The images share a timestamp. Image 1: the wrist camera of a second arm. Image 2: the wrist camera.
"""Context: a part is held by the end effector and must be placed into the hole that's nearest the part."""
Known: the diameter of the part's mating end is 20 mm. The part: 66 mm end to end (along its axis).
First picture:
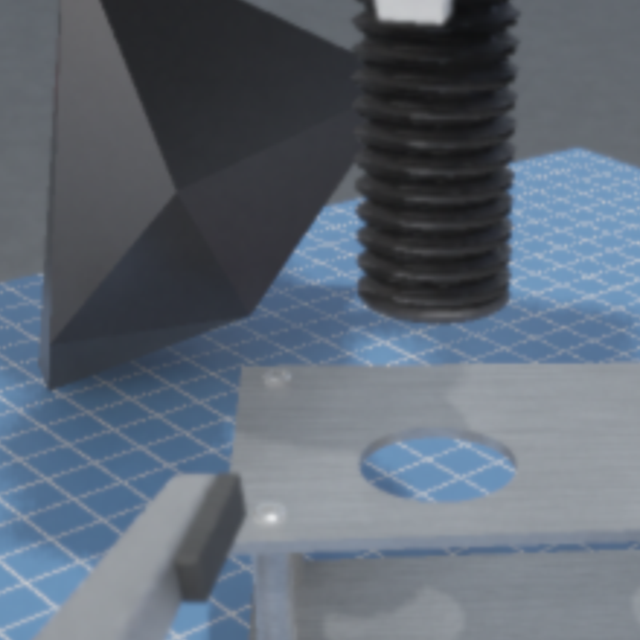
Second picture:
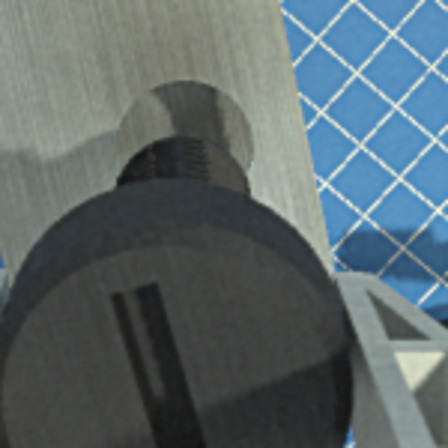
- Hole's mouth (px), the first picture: [438, 462]
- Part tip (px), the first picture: [434, 298]
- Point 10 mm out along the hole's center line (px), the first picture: [438, 396]
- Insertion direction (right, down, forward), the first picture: [-0.07, 0.86, 0.50]
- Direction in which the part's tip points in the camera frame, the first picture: [-0.07, 0.88, 0.47]
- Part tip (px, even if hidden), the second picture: [183, 199]
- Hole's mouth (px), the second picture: [184, 147]
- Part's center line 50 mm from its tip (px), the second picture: [172, 341]
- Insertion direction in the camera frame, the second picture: [-0.01, -0.23, 0.97]
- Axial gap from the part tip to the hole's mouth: 23.6 mm
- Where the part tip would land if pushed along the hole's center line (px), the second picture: [181, 152]
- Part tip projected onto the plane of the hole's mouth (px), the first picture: [433, 460]
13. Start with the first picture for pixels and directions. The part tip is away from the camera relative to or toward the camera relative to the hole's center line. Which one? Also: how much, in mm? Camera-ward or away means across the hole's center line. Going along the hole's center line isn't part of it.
Away, 0.6 mm
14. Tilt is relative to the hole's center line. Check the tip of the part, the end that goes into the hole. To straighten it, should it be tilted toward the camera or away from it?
Away from it
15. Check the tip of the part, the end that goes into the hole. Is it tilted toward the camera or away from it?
Toward the camera
